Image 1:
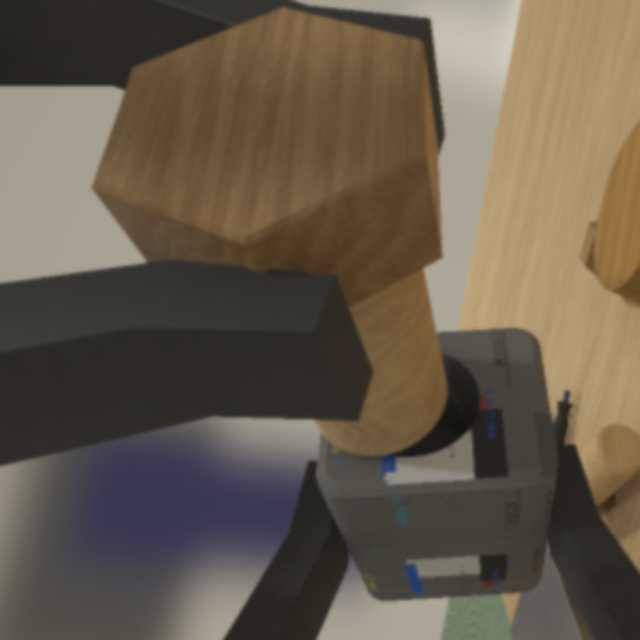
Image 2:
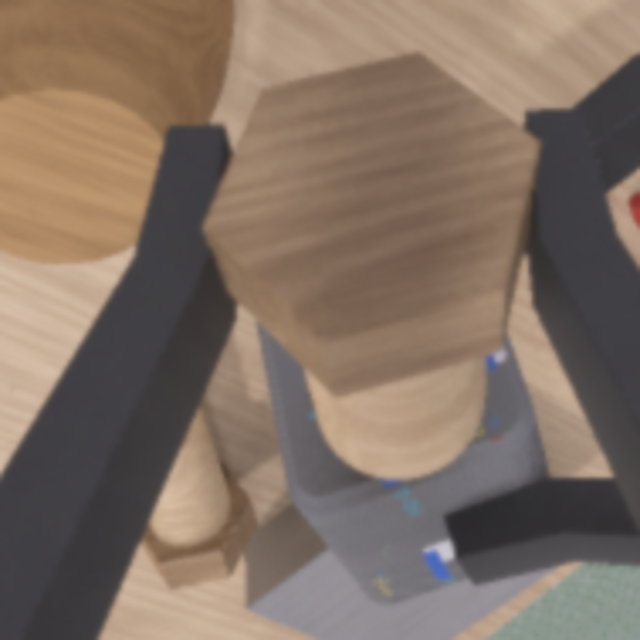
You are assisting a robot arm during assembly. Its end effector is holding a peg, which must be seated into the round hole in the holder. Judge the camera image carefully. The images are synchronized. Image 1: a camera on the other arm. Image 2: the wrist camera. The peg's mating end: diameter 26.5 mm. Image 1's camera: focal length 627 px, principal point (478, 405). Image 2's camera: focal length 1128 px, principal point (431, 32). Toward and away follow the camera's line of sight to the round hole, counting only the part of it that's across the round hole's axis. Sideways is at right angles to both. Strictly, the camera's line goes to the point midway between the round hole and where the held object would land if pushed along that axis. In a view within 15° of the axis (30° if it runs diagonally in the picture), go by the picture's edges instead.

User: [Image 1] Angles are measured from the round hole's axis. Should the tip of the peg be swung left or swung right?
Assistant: It should be swung left.
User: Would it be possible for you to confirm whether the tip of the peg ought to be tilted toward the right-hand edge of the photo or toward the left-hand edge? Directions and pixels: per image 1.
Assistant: It ought to be tilted toward the left-hand edge.
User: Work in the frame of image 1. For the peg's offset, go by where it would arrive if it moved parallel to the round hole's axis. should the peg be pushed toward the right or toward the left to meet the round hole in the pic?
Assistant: toward the right
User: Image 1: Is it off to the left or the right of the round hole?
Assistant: left
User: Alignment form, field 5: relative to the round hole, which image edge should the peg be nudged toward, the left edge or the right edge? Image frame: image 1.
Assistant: Right edge
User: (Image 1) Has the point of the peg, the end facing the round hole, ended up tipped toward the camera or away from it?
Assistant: Away from it
